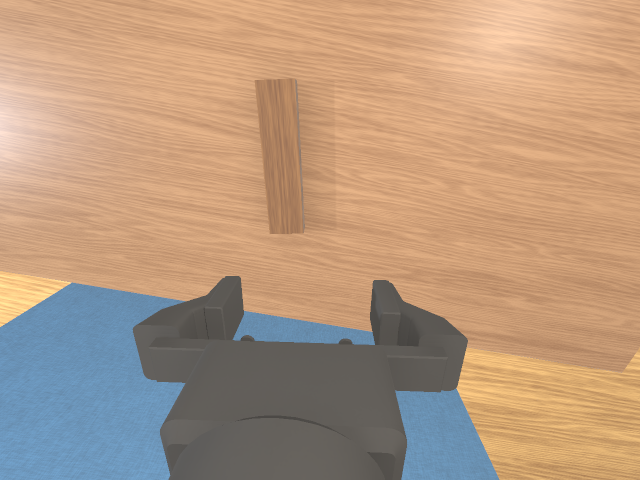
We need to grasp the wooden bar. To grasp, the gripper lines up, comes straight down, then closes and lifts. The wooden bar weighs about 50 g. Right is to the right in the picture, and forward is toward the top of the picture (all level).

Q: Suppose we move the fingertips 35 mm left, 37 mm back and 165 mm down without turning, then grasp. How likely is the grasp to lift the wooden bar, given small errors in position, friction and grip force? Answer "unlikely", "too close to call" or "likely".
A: unlikely

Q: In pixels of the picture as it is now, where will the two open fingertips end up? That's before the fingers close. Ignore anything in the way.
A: (255, 242) and (316, 244)

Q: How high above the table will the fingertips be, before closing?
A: 6 mm
